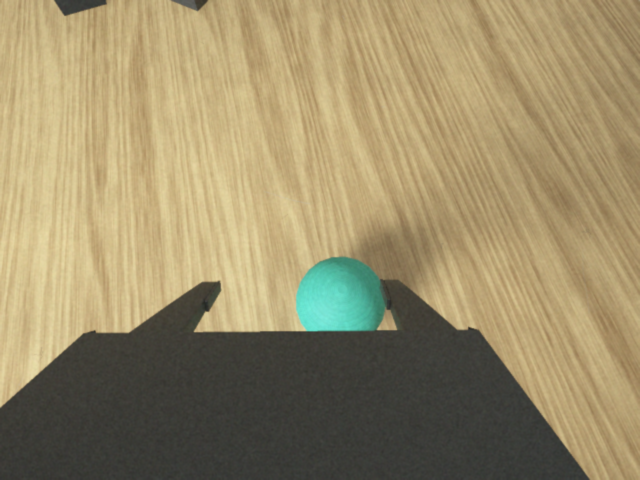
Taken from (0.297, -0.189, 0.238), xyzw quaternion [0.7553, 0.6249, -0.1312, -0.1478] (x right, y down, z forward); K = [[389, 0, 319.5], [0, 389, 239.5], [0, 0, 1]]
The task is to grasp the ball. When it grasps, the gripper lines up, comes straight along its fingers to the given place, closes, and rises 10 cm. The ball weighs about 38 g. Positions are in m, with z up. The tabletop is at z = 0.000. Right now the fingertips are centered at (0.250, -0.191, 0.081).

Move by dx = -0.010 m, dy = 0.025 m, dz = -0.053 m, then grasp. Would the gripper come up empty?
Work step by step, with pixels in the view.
Open fingertips: (288, 287) and (407, 285)
Their height above the table: 0.028 m
Way in: clear.
The fingers overlap it by 0.026 m from their tips.
Width at the pads: 0.047 m
Once gripped, the pads press on it about 20° from head-on.
Weight: about 38 g
Center of mass: (340, 301)
The pads can hold that.
Answer: No.

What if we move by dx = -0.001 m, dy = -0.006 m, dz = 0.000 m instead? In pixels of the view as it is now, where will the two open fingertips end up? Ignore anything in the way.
(205, 285) and (364, 283)

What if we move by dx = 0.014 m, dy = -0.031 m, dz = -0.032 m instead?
(174, 343) and (313, 342)
